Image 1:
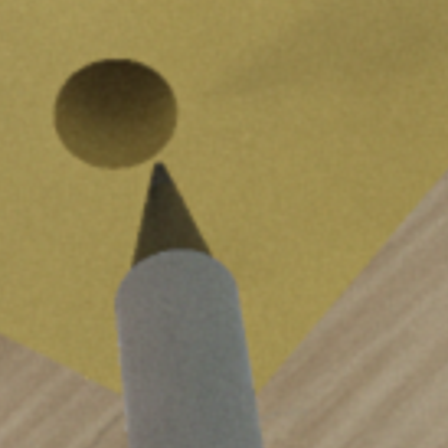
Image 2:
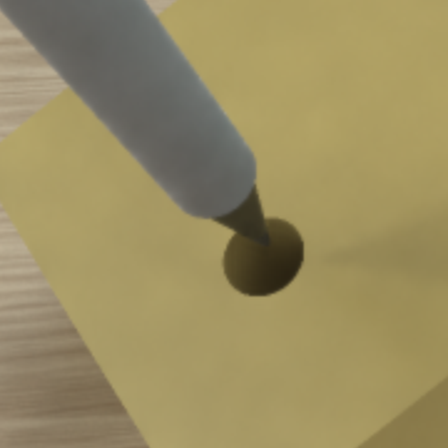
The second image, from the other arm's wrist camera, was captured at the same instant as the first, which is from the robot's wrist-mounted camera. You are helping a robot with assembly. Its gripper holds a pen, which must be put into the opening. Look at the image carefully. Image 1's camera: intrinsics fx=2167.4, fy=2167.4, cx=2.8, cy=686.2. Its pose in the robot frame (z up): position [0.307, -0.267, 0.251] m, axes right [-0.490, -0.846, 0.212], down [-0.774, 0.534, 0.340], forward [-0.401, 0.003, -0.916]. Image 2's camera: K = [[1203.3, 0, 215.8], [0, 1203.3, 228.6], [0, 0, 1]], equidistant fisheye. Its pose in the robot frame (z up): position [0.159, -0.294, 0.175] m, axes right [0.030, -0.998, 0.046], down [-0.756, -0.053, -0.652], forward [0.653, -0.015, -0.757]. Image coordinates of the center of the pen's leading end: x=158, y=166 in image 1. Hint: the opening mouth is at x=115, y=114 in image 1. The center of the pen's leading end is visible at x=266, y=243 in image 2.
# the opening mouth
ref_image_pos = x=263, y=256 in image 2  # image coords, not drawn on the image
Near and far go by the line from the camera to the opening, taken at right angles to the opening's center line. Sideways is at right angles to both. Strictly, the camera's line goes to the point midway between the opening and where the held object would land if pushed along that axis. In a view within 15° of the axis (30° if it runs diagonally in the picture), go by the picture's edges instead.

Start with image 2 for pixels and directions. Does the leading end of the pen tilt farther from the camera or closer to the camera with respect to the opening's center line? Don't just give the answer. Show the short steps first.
If it were straight, the pen would be seen about 31° from end-on
It's seen about 28° from end-on
Its tail end leans 31 - 28 = 3° closer to the camera, so its leading end points farther from the camera
=> Farther
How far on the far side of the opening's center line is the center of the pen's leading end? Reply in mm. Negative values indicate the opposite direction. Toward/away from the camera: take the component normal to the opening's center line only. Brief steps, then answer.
Image 2: leading end at x=266, y=243, opening at x=263, y=256
Image 1: leading end at x=158, y=166, opening at x=115, y=114
Let g be the gap along the axis, d the offset away from image 2's camera, and s the offset to the right in image 2
s ≈ 1.5 mm
In image 2 it looks 1.0 mm out along the axis: 0.51 g + 0.86 d - 0.01 s = 1.0
In image 1 it looks 4.6 mm out along the axis: 0.5 g - 0.44 d - 0.74 s = 4.6
Solving: g = 8.2 mm, d = -3.7 mm
=> -3.7
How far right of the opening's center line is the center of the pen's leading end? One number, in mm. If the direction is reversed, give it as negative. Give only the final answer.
1.5
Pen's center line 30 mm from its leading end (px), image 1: x=185, y=370
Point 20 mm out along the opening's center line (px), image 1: x=116, y=235
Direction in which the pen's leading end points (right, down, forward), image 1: [-0.02, -0.72, 0.69]
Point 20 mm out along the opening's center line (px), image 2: x=207, y=192
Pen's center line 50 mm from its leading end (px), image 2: x=106, y=43
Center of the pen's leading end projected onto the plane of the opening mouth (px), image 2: x=286, y=267
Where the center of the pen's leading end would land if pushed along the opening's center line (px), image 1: x=157, y=119
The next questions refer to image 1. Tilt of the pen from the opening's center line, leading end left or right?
Left
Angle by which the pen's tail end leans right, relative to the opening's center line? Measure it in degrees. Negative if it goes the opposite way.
3
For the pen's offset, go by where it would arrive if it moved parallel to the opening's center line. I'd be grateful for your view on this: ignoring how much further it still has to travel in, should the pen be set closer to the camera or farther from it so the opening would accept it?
closer
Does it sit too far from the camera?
Yes.
